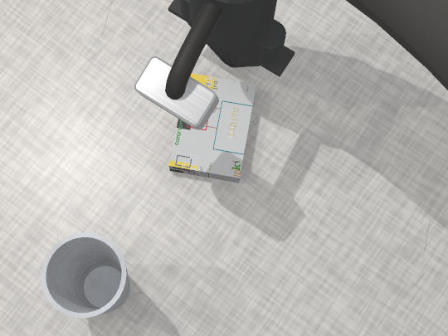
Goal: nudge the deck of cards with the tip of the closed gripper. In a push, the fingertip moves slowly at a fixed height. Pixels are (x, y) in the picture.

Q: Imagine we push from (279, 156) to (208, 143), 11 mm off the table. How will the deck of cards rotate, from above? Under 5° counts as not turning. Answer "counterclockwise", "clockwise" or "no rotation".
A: clockwise
